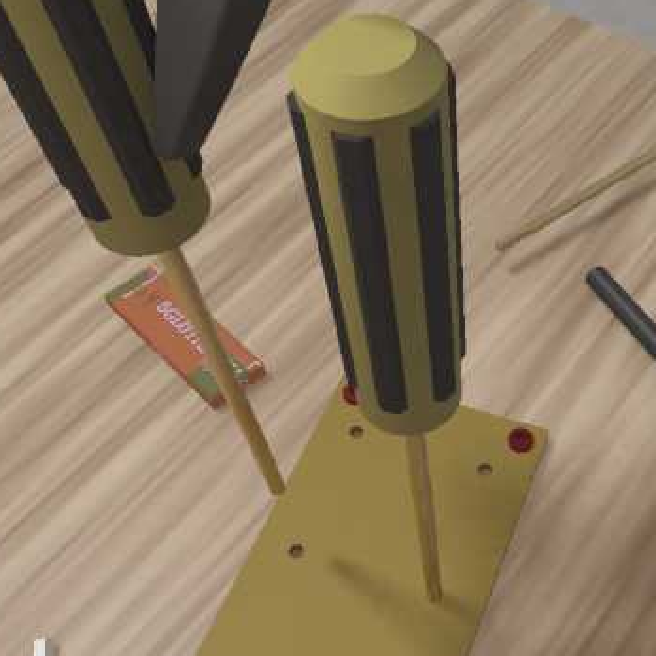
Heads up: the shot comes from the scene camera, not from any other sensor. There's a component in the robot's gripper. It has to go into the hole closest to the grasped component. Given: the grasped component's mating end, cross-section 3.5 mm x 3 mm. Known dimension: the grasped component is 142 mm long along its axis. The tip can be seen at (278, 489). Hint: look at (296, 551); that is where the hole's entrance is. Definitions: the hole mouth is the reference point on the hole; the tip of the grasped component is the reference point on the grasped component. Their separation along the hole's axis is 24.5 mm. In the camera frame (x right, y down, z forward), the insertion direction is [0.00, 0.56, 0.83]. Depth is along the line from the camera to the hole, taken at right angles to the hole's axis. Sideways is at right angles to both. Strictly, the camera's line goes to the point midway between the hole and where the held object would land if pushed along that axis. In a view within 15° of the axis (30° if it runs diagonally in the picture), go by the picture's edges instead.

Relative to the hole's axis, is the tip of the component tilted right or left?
Right
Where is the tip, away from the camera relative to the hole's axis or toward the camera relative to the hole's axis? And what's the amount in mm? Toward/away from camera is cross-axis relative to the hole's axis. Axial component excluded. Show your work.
Tip at (278, 489), hole at (296, 551)
Gap along the axis ≈ 24.5 mm
Pushed straight in, it lands at (298, 543)
Its miss has a component of 6.7 px away from the camera
Scale that way ≈ 3.92 px/mm
Offset = 6.7 / 3.92 = 1.7 mm
So: Away, 1.7 mm
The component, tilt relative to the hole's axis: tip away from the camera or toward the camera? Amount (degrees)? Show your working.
Tip at (278, 489)
50 mm back along its center line: (212, 345)
If it were straight, that would be at (221, 336)
The difference has a component of 6.0 px toward the camera
At about 4.73 px/mm, that's 6.0 / 4.73 = 1.3 mm
Its top leans asin(1.3 / 50) = 1° that way, so its tip points away from the camera
So: Away, 1°
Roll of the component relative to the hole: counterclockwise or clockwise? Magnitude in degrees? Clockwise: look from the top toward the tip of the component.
Can't tell exactly from this view: somewhere between 26° clockwise and 7° counterclockwise. A closer look or another angle would help.
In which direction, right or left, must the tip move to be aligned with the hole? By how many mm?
Left, 1.0 mm
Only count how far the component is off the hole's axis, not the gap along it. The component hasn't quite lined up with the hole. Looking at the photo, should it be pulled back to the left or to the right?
It should be pulled back to the left.
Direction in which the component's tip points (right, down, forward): [0.03, 0.53, 0.85]
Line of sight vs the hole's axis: 28°
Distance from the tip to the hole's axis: 2.0 mm
